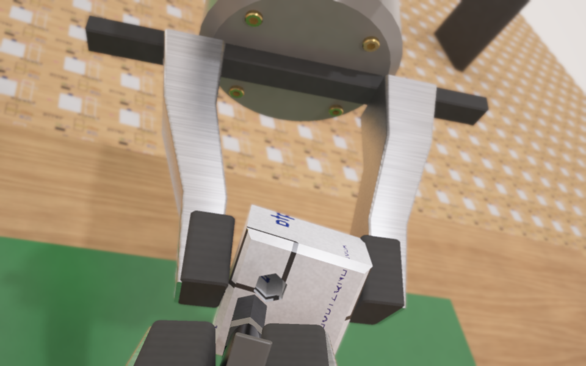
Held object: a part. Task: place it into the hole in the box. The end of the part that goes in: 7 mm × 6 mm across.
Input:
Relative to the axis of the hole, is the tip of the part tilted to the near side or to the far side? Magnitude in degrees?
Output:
Far side, 1°
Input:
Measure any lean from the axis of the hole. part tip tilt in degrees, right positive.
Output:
2
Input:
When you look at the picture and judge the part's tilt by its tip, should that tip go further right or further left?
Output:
The tip should go further left.
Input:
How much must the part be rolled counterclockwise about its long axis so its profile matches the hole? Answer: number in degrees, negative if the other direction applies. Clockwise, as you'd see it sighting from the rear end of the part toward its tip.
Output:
-3
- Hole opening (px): [270, 287]
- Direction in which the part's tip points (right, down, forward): [0.02, -0.28, 0.96]
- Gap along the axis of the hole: 8.9 mm
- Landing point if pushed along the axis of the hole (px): [253, 286]
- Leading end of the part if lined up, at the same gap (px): [269, 309]
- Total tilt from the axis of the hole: 2°
